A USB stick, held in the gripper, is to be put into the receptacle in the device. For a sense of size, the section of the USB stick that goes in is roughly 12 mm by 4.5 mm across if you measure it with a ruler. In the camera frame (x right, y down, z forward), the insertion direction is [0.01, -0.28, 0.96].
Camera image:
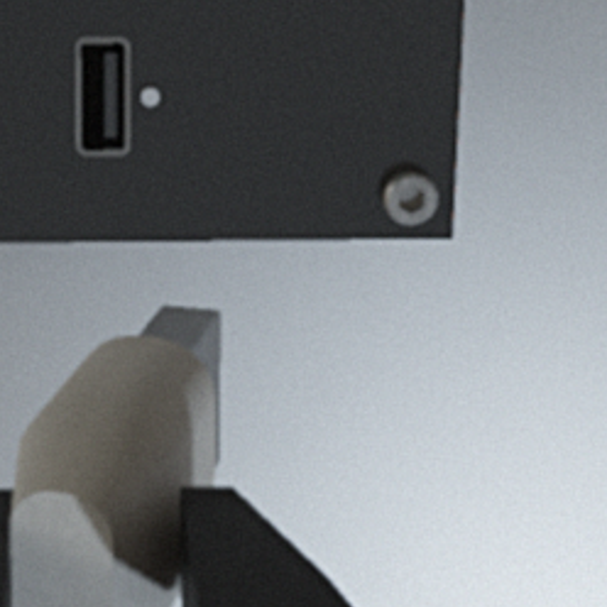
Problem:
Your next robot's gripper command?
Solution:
Tilt the USB stick's tail end 17° right, pivoting on its leading end. Shift the USB stick 5.3 mm left and 4.1 mm toward the top of the picture. Then guide it straight in.
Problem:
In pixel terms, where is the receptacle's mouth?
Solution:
[103, 97]
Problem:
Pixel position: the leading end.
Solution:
[190, 384]
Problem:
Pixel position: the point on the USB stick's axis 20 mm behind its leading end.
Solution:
[115, 497]
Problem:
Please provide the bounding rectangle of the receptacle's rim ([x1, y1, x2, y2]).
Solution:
[80, 42, 125, 151]
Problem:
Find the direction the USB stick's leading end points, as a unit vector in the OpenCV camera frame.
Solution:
[0.30, -0.28, 0.91]
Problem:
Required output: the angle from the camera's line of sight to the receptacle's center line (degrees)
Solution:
12°
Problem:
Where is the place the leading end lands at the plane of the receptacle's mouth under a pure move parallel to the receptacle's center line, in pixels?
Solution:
[148, 132]
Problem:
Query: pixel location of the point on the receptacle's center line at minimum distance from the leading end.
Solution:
[118, 330]
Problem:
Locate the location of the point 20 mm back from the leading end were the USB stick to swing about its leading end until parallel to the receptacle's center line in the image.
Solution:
[210, 498]
